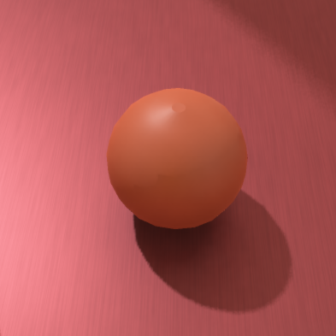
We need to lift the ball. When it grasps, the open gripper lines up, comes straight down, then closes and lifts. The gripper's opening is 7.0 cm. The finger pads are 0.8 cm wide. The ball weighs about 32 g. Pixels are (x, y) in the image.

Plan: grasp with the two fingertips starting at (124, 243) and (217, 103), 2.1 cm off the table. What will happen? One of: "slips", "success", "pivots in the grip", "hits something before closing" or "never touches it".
success
